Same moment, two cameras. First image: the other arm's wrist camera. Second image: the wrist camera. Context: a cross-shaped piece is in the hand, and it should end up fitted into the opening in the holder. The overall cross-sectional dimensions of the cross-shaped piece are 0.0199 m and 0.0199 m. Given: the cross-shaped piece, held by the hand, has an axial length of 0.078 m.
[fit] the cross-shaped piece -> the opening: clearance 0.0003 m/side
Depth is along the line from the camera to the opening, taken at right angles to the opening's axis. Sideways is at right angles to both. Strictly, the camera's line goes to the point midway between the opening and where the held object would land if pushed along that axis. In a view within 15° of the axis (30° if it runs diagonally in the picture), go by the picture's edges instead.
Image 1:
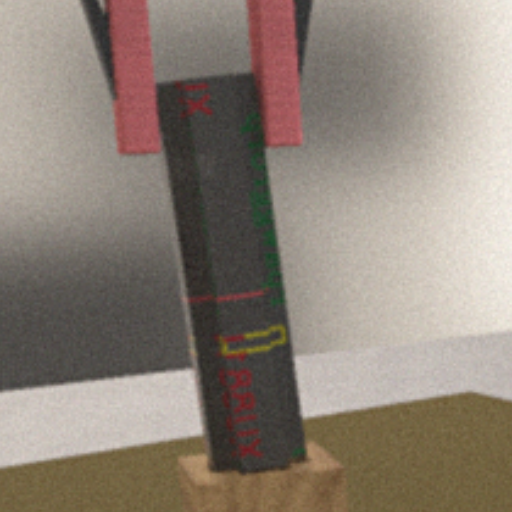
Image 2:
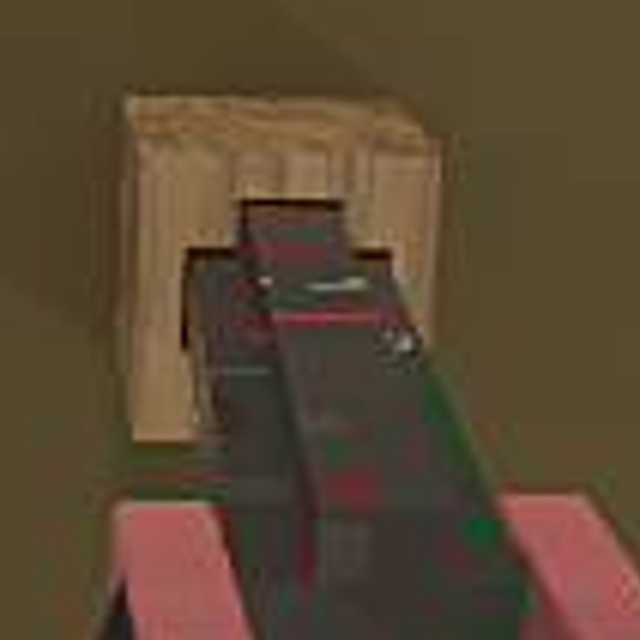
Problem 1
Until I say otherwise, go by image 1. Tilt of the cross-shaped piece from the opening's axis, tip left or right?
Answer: right
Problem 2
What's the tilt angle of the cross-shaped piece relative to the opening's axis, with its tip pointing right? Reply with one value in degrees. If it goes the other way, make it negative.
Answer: +3
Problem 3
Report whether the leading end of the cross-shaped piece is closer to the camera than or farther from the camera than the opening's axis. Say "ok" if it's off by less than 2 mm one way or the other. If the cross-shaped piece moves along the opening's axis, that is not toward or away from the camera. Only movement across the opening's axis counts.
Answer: ok
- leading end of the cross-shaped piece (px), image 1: [257, 459]
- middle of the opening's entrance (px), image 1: [258, 462]
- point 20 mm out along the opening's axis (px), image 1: [249, 368]
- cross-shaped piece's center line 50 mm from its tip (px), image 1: [222, 220]
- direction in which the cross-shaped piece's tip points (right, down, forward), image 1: [0.11, 0.96, 0.26]
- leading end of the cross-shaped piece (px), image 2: [286, 301]
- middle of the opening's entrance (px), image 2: [286, 301]
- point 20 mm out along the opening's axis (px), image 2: [315, 365]
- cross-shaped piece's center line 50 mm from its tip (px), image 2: [337, 489]
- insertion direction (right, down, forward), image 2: [0.02, -0.27, 0.96]
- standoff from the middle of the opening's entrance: 1 mm
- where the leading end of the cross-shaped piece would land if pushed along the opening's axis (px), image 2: [285, 299]
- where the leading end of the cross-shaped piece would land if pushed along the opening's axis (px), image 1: [257, 462]
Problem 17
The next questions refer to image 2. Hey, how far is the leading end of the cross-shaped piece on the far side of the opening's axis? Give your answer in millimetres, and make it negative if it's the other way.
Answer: 0
